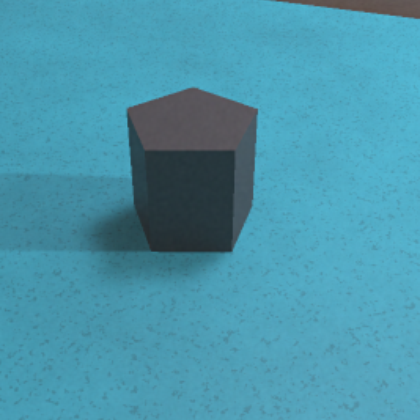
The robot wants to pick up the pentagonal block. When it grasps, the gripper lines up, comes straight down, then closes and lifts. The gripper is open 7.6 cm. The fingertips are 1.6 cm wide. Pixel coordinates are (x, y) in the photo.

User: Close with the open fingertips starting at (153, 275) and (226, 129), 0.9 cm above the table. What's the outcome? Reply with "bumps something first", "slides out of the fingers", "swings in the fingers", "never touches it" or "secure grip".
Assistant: secure grip
